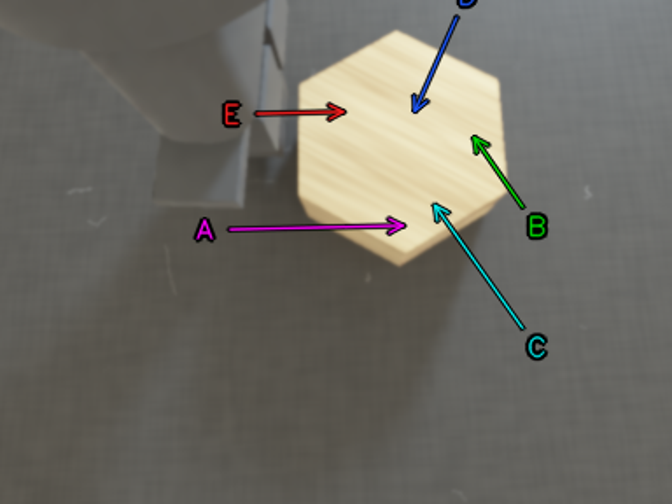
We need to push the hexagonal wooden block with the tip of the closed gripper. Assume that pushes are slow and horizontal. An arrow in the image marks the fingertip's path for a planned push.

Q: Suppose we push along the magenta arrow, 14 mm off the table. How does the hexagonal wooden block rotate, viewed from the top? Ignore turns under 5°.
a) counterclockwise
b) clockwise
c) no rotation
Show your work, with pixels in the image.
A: The push goes from [229, 229] to [402, 225].
In the image, it goes mostly right.
The center of mass is at [397, 151].
The push's line passes below the center of mass.
Pushing right, below the center of mass, turns it counterclockwise.
Answer: a
